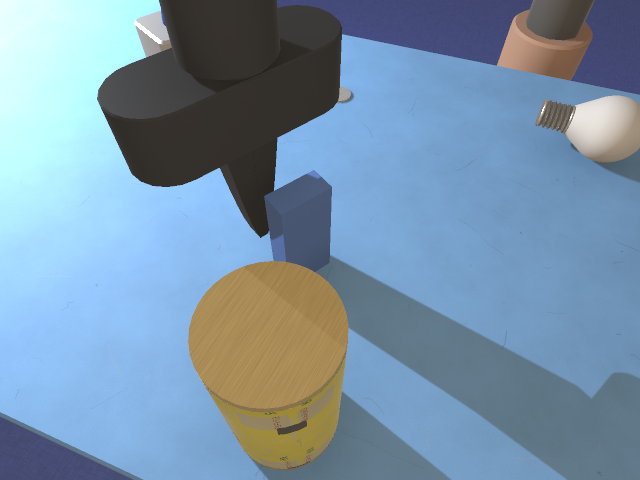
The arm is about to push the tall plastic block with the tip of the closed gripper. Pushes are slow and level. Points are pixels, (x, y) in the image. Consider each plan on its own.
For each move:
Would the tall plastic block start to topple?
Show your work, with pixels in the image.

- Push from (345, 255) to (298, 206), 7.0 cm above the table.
Center of mass: (300, 233)
The push is 7.0 cm up, and the edge of the base is 1.0 cm past the center of mass.
Tipping takes table friction over about 0.1, and most tables have more.
Answer: Yes.

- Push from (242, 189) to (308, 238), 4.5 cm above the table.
Center of mass: (300, 233)
The push is 4.5 cm up, and the edge of the base is 1.1 cm past the center of mass.
Tipping takes table friction over about 0.2, and most tables have more.
Answer: Yes.
